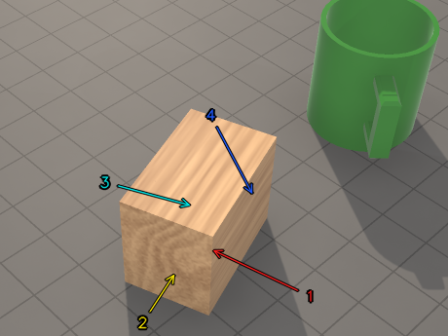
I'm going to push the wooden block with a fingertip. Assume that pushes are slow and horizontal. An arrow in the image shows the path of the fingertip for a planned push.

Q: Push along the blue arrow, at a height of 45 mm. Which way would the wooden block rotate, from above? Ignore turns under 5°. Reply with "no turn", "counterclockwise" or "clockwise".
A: clockwise
